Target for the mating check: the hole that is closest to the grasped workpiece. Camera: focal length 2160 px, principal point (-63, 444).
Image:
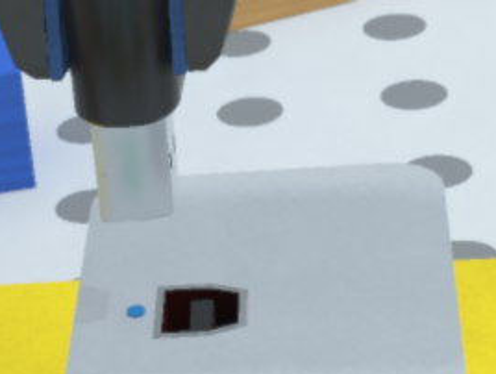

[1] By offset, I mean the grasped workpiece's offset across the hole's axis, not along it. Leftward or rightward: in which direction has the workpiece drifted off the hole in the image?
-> Leftward
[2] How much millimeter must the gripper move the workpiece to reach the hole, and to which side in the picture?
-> 5.1 mm to the right
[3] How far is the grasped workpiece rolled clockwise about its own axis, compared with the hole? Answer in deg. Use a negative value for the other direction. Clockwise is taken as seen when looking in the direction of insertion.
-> 2
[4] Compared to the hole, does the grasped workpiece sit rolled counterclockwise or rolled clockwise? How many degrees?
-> 2 degrees clockwise
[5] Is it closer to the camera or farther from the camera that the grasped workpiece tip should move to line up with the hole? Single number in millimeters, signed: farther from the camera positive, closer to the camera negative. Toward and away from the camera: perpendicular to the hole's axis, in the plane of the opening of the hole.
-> 0.4
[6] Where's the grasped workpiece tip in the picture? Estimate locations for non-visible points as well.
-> (141, 202)
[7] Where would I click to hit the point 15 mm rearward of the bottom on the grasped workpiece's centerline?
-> (127, 68)
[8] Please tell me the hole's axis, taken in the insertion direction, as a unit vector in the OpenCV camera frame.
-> [0.14, 0.81, 0.56]
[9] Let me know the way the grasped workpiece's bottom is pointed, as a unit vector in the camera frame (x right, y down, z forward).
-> [0.14, 0.81, 0.56]
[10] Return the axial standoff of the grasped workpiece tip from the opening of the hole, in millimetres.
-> 13.7
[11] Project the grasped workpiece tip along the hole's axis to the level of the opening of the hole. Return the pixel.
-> (152, 316)
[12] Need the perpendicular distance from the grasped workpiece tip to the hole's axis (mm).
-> 5.1
